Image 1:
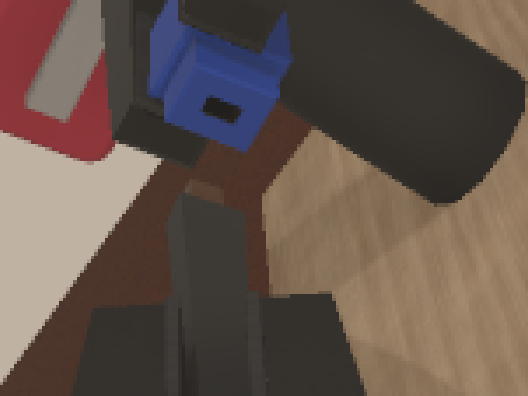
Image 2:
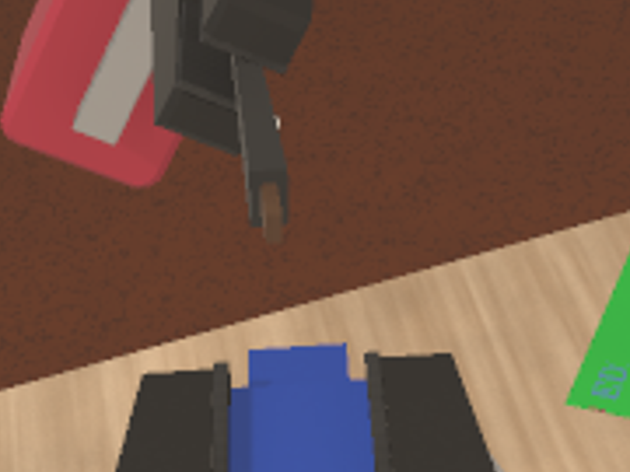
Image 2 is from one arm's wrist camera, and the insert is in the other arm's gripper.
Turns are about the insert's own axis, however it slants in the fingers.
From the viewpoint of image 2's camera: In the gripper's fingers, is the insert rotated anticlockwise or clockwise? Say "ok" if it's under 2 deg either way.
Anticlockwise
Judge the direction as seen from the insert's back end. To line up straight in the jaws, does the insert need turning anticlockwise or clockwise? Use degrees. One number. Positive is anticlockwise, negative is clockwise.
26
